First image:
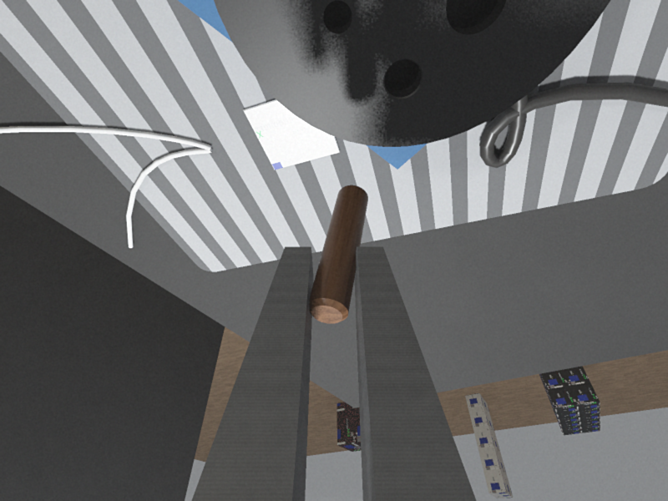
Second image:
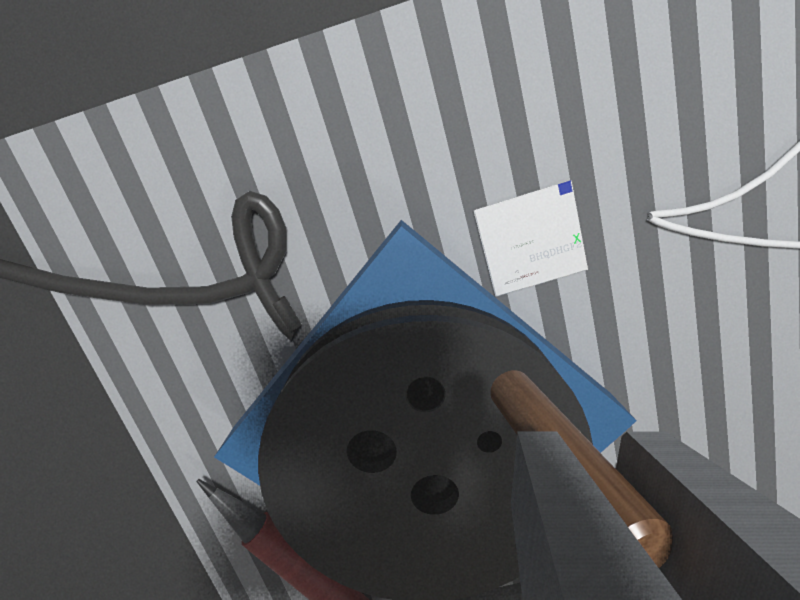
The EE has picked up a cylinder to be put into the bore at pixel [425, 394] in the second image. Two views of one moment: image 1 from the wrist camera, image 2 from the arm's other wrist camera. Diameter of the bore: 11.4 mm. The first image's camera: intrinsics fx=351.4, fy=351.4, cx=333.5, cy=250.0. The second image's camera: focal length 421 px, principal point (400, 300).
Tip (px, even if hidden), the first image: (353, 195)
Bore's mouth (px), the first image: (402, 79)
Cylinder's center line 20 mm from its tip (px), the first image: (342, 243)
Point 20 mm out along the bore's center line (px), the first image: (412, 110)
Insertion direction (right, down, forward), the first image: [0.00, -0.75, 0.67]
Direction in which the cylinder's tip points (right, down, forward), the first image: [0.17, -0.72, 0.67]
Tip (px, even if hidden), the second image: (508, 386)
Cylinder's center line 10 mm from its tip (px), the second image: (529, 412)
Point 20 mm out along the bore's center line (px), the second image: (430, 434)
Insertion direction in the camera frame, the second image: [0.00, -0.29, 0.96]
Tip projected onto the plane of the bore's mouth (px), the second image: (481, 332)
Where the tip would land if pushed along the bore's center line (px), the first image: (350, 138)

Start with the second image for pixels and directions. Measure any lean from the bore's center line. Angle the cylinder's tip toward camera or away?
away

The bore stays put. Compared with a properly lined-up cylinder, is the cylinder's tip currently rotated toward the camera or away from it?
The tip is rotated 4° toward the camera.

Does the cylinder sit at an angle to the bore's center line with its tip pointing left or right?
Left

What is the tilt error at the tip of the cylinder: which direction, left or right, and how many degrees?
Left, 9°

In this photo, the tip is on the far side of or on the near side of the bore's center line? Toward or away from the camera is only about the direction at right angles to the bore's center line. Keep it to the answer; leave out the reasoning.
Near side

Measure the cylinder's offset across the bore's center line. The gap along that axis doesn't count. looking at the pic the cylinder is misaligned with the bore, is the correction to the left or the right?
to the left

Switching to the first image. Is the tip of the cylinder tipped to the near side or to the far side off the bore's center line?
Far side

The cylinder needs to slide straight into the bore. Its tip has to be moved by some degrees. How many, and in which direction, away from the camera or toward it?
4 degrees, toward the camera.
